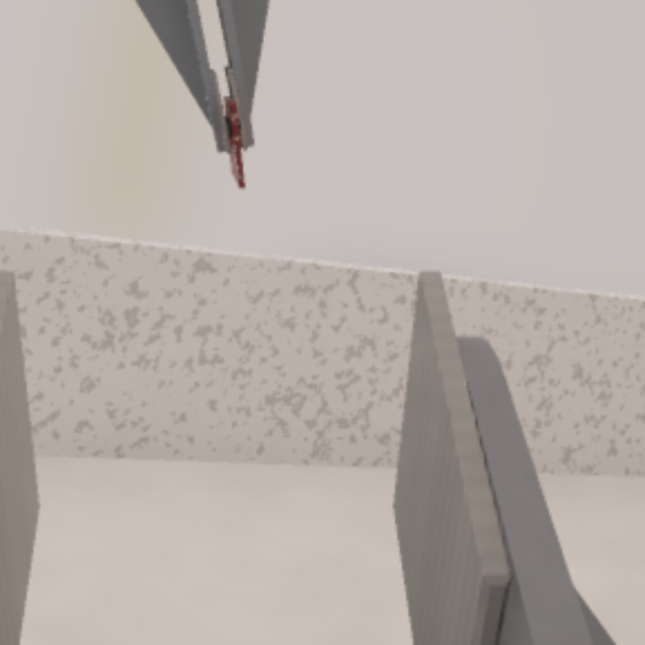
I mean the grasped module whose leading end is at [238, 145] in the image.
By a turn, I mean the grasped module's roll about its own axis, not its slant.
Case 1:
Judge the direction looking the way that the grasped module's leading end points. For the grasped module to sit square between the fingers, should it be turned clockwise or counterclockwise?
Clockwise
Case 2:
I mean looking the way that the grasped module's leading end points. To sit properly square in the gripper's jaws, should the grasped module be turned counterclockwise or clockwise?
Clockwise
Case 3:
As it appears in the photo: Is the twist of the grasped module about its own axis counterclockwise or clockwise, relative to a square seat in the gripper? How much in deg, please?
5° clockwise
